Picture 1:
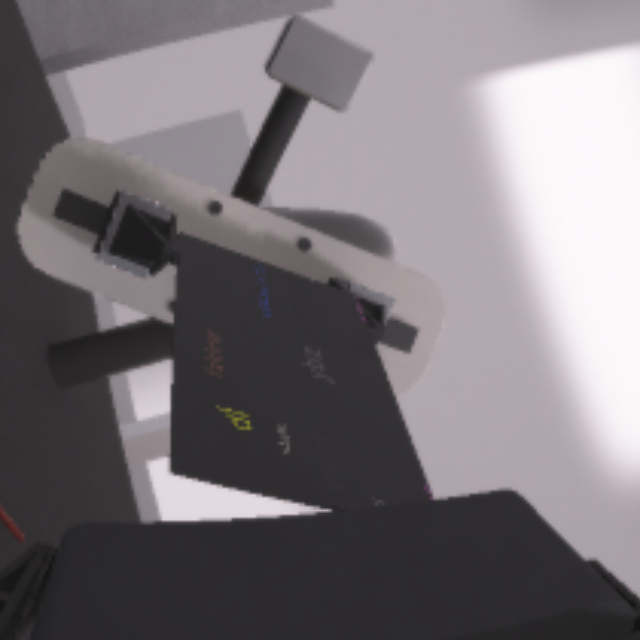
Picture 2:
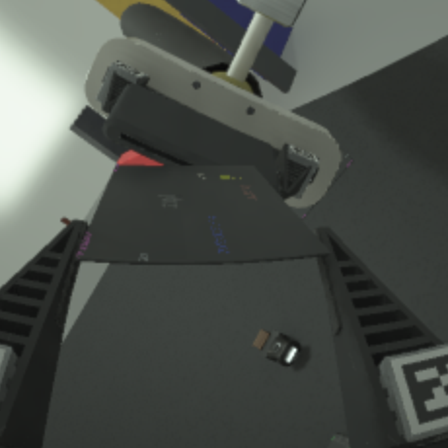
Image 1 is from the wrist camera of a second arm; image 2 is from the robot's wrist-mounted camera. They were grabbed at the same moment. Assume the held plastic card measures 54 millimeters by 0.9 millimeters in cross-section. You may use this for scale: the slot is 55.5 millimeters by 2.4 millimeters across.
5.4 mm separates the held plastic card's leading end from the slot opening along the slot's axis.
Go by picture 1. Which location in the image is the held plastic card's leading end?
[318, 506]

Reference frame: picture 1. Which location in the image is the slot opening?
[324, 534]

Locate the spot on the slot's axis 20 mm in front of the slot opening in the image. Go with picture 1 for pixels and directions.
[306, 483]

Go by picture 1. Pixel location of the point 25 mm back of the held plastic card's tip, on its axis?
[299, 414]

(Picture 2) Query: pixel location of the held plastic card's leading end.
[185, 166]

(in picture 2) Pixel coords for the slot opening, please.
[183, 164]

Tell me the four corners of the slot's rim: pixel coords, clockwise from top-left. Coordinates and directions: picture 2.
[122, 133], [246, 187], [243, 191], [119, 138]

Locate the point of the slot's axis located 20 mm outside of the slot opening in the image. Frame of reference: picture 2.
[178, 193]

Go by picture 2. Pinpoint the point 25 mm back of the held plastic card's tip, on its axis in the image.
[188, 184]

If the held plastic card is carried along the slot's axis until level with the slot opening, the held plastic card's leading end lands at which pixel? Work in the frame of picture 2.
[186, 159]

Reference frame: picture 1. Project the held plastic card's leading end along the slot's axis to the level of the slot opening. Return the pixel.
[324, 521]

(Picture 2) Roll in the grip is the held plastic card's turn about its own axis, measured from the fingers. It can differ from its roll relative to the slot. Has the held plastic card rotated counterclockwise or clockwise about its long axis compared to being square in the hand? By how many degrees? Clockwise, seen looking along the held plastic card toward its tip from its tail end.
1 degree counterclockwise

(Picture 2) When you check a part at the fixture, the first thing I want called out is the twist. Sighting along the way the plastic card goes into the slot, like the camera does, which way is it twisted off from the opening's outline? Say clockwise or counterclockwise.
counterclockwise

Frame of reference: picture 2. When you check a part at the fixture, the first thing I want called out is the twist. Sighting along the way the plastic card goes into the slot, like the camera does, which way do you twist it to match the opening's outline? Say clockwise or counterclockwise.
clockwise

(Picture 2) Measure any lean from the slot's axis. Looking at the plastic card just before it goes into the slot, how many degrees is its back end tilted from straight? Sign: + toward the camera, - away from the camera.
+20°

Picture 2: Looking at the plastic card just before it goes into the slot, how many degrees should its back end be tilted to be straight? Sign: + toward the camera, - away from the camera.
-20°

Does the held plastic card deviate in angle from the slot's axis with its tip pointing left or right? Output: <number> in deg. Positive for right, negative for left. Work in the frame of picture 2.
-5

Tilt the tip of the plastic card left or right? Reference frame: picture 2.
Right

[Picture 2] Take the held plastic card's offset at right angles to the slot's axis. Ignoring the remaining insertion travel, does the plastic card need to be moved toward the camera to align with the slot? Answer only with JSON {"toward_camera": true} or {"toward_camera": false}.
{"toward_camera": false}

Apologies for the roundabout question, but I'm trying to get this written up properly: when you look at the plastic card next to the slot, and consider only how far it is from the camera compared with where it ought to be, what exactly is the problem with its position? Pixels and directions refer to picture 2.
It's too close to the camera
